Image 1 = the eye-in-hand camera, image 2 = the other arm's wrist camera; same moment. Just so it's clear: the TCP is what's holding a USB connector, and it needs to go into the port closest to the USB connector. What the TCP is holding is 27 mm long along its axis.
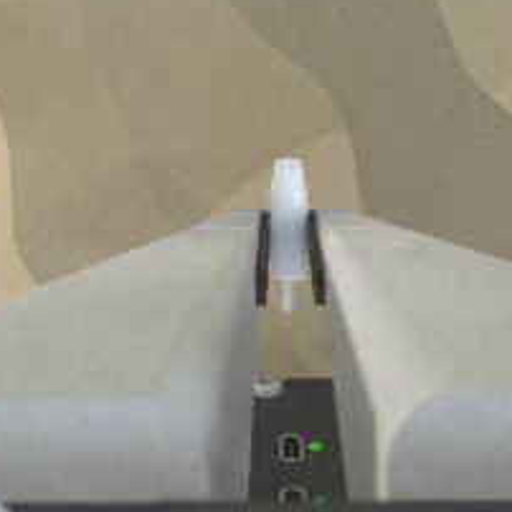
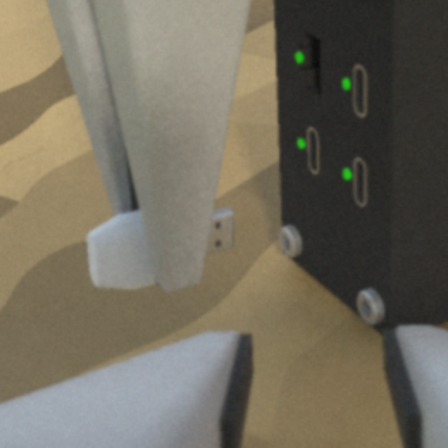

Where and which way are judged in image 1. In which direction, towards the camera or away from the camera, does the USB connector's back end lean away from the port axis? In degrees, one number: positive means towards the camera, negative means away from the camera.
2
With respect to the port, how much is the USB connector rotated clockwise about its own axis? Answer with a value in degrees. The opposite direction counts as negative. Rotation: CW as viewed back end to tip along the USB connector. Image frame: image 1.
0
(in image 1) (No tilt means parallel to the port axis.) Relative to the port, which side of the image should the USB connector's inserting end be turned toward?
Right
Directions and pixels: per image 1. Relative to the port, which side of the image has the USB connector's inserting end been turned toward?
Left
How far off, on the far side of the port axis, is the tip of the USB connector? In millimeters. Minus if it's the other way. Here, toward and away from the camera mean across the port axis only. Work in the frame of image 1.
1.9
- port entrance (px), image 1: (291, 447)
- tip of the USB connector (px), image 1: (287, 303)
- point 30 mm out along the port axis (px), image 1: (286, 293)
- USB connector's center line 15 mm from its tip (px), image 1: (288, 226)
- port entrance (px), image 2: (360, 182)
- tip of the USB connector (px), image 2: (231, 227)
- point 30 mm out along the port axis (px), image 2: (219, 222)
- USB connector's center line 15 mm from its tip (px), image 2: (155, 245)
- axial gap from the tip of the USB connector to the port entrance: 27.4 mm
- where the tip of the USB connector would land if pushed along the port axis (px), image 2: (359, 191)
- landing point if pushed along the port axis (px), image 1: (292, 442)
